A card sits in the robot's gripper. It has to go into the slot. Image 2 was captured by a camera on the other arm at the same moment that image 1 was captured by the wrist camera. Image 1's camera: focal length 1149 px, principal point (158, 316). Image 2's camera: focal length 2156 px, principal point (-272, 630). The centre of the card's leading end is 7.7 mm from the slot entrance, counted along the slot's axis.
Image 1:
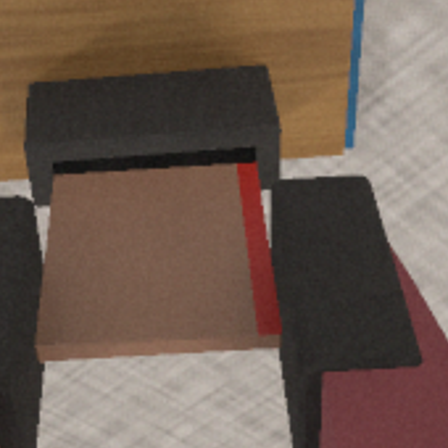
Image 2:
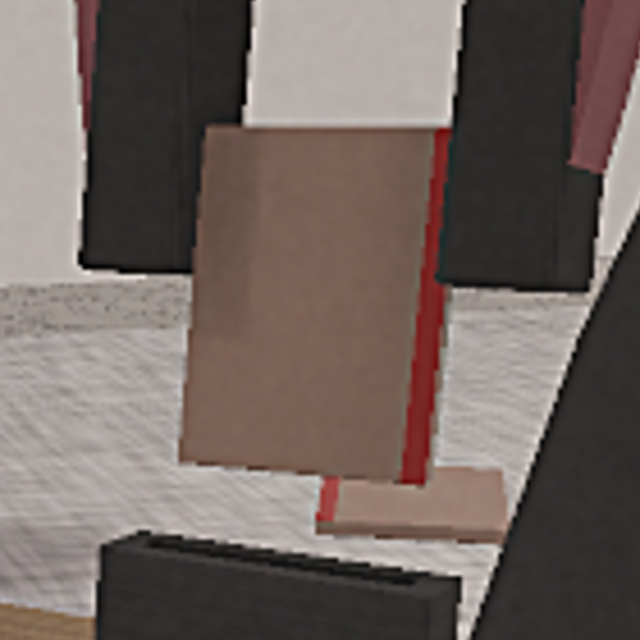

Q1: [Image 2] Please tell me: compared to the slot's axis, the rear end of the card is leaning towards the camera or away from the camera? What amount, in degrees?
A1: away, 6°
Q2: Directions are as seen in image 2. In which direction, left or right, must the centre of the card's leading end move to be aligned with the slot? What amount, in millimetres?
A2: left, 1 mm
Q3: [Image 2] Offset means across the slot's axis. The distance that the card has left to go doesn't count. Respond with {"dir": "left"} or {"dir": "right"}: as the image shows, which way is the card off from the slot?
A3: {"dir": "right"}
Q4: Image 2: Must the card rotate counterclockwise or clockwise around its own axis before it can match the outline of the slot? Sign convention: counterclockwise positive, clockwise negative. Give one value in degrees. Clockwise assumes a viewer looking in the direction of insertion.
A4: 0
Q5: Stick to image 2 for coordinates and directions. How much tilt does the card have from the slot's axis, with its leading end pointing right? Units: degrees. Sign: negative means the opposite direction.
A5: 0
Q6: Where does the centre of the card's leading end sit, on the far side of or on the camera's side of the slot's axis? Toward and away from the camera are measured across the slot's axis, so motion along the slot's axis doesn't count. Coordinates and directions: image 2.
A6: far side
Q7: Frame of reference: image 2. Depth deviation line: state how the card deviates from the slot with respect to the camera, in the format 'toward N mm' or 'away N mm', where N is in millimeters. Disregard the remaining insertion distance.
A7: away 4 mm
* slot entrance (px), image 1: (154, 167)
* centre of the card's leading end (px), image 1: (155, 175)
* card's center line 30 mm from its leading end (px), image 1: (158, 335)
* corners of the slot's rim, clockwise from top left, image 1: (52, 163), (255, 147), (255, 171), (55, 186)
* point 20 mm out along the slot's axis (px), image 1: (162, 272)
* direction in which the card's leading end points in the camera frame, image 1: [-0.01, -0.62, 0.78]
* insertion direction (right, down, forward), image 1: [-0.05, -0.69, 0.72]
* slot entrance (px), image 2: (276, 561)
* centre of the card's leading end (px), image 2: (301, 474)
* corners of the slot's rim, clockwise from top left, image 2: (141, 545), (157, 539), (419, 578), (406, 585)
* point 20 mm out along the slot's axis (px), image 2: (295, 347)
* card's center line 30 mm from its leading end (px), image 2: (331, 149)
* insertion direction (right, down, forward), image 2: [-0.02, 0.97, 0.26]
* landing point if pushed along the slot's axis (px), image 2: (294, 553)
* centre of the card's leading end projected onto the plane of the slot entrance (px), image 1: (152, 138)
